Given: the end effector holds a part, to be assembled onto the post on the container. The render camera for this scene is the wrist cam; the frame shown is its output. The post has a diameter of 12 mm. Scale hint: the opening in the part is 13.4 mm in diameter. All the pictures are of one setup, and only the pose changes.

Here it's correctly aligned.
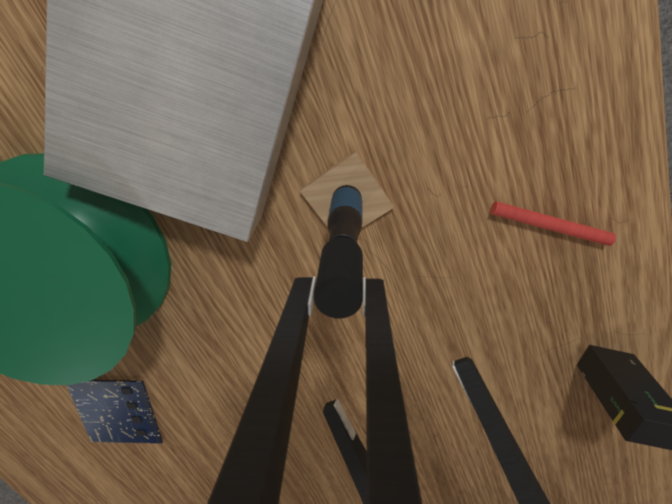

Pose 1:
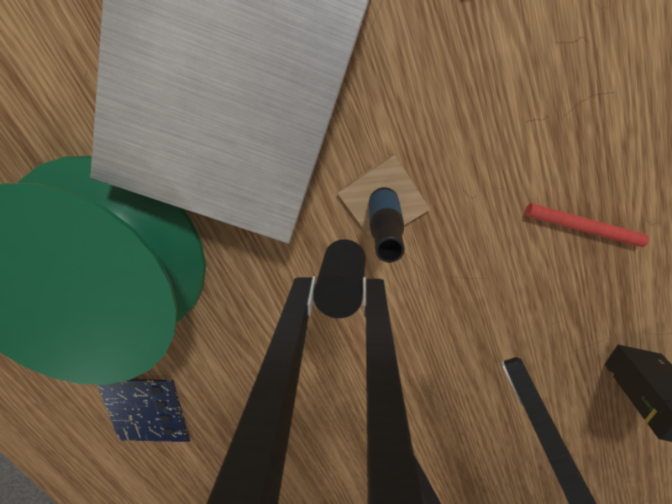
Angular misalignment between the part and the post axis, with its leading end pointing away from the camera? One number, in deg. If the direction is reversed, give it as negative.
3
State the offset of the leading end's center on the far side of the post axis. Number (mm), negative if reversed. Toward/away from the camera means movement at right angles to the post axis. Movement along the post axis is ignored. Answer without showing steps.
-2.3
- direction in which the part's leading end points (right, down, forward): [0.11, -0.42, 0.90]

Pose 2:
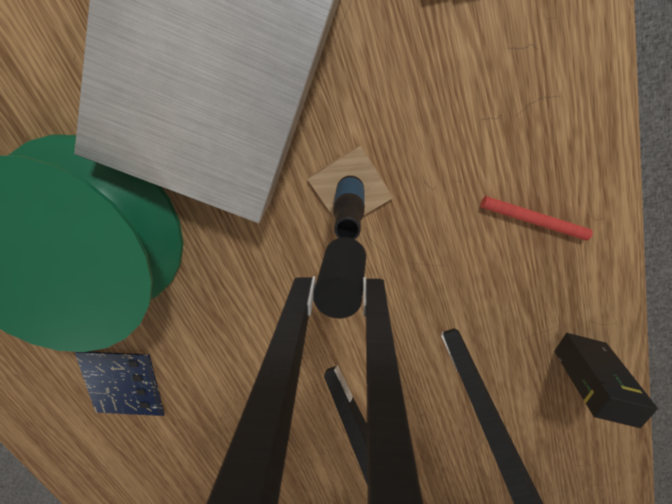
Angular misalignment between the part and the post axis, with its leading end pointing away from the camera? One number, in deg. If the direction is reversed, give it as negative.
0
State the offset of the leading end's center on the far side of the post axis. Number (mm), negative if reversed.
-1.7
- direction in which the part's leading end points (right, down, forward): [0.11, -0.46, 0.88]

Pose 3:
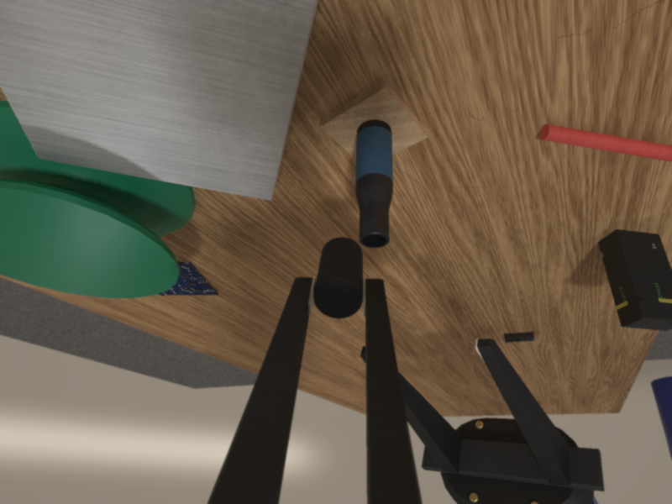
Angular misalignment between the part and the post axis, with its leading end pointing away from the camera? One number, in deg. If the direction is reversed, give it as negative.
35
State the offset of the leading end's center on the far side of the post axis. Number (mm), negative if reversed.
0.9
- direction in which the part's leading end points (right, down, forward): [0.06, -0.47, 0.88]

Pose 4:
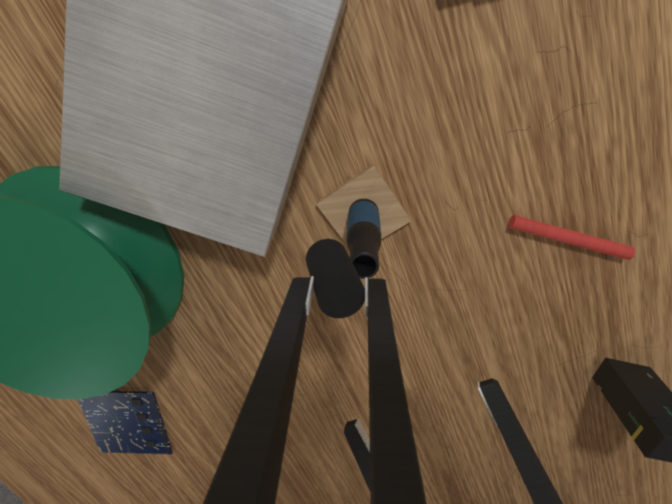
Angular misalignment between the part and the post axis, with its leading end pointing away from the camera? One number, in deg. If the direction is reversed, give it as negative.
2
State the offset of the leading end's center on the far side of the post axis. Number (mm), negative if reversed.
-4.0
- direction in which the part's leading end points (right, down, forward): [-0.18, -0.43, 0.88]

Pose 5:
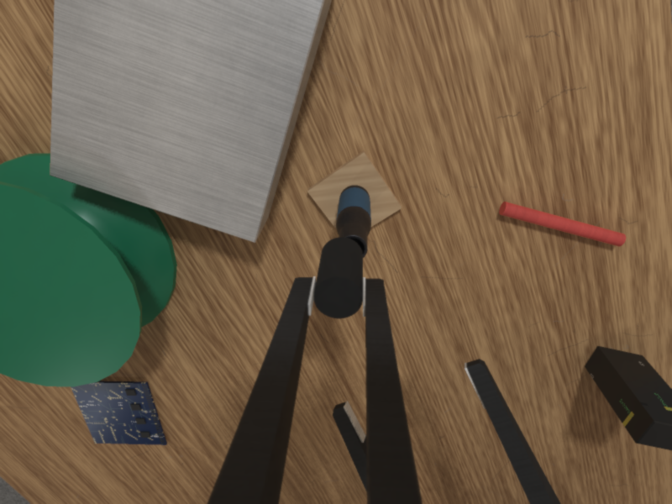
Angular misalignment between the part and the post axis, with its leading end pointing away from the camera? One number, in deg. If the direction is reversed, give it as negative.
0
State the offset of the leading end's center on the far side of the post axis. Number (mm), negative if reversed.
0.7
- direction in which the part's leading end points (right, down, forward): [0.06, -0.47, 0.88]

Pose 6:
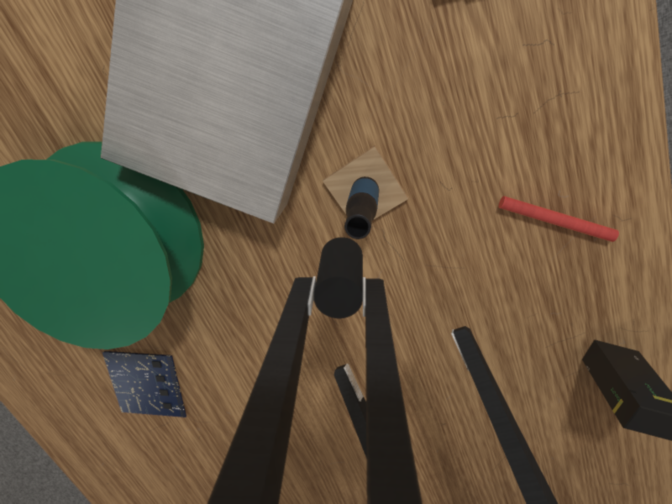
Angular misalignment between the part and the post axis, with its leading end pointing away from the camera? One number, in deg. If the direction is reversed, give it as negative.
-1
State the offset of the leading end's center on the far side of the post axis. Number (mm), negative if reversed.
0.7
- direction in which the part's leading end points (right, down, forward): [0.06, -0.47, 0.88]

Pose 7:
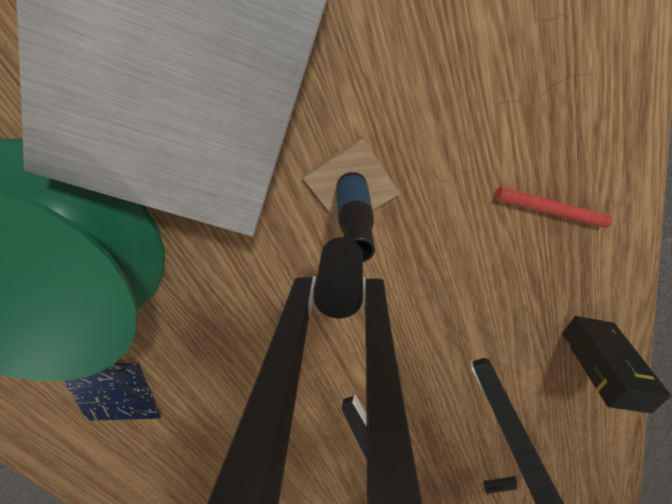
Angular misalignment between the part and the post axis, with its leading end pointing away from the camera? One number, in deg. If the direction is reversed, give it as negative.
8
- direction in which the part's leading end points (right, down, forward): [0.06, -0.47, 0.88]
